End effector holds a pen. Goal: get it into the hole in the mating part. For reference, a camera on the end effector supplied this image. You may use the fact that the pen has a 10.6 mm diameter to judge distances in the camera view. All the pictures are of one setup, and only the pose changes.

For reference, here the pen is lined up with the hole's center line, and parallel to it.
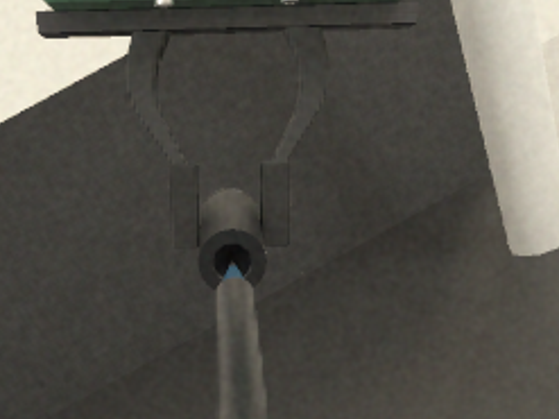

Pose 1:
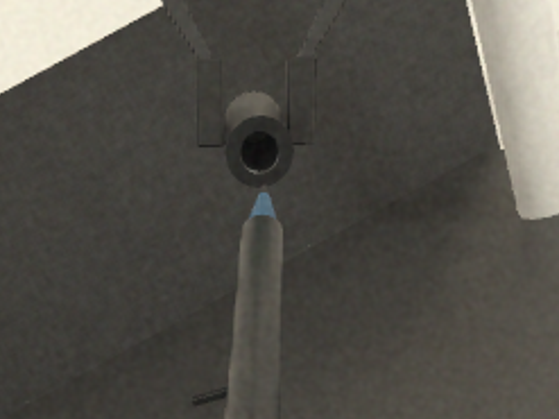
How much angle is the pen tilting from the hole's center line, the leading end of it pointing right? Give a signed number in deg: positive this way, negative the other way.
+4

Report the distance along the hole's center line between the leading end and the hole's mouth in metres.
Can't tell exactly when looking along the axis: about 0.0140 to 0.0370 m. A look from the side would help.

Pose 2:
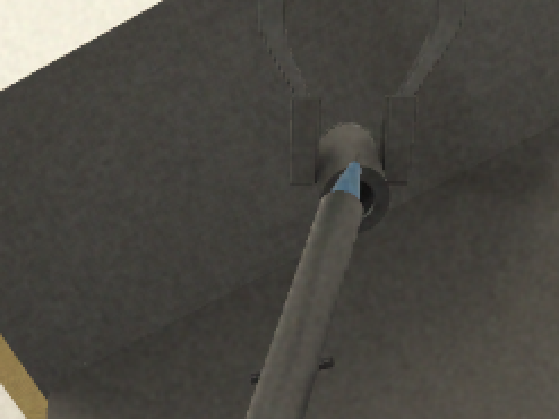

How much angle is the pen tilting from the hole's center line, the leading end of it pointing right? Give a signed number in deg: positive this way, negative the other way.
+17

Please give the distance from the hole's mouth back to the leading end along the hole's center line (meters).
0.0177

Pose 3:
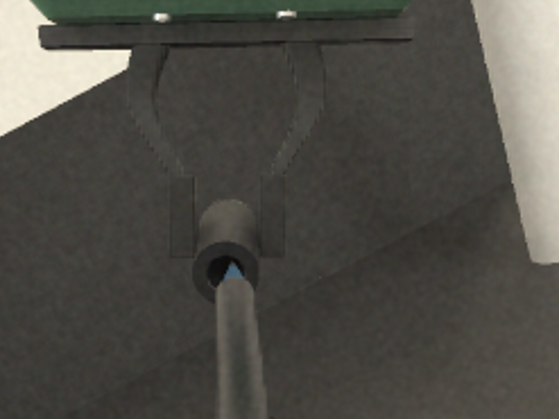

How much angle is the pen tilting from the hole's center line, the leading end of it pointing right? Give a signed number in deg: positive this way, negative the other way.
-2

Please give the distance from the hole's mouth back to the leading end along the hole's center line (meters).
0.0009

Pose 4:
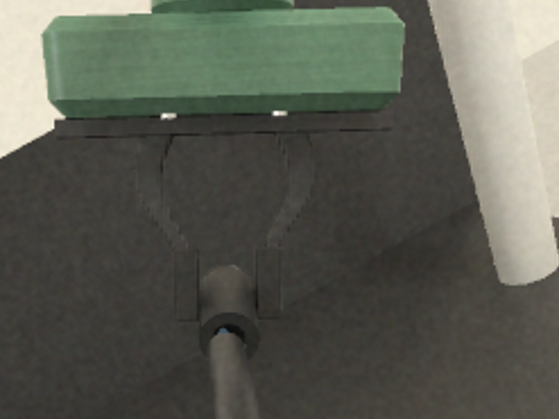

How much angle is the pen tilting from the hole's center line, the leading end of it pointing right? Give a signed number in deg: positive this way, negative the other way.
-2

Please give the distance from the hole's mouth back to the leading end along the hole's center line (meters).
0.0116

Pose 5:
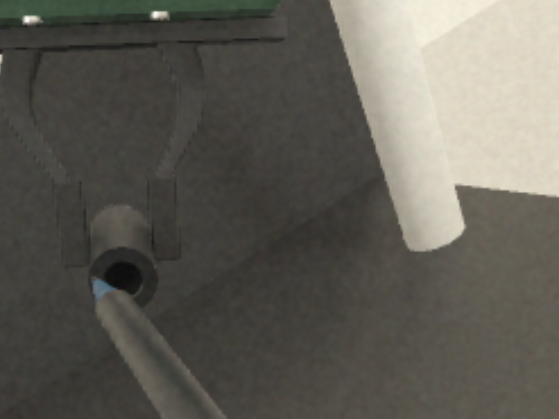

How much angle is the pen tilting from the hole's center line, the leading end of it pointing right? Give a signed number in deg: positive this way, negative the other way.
-15

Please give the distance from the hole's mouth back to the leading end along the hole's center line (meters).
0.0026

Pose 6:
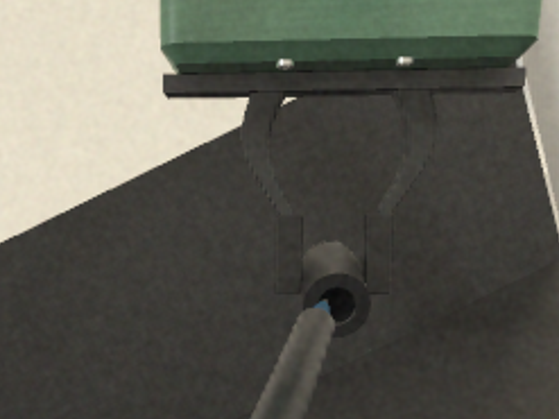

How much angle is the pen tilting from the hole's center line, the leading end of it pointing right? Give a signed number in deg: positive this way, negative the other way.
+10

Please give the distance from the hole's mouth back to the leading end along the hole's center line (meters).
0.0012

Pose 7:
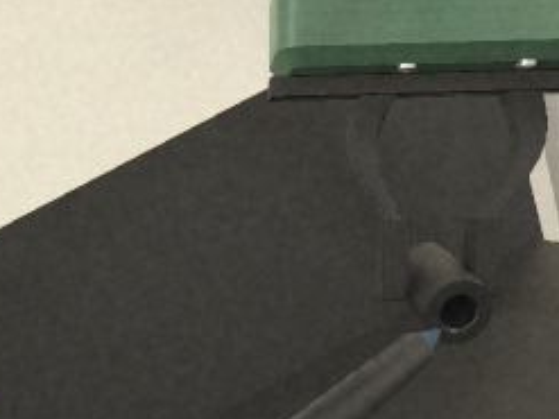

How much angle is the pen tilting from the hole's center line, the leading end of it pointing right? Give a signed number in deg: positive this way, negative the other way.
+34

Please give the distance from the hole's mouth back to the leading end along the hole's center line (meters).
0.0114
